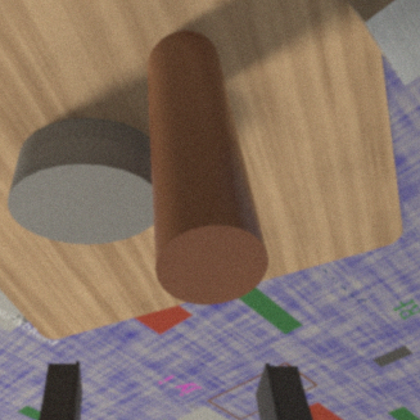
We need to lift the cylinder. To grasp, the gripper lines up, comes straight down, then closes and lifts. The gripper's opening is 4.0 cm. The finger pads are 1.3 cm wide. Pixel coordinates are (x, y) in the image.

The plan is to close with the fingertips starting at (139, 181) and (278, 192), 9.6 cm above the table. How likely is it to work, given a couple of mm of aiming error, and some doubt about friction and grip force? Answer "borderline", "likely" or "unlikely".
borderline
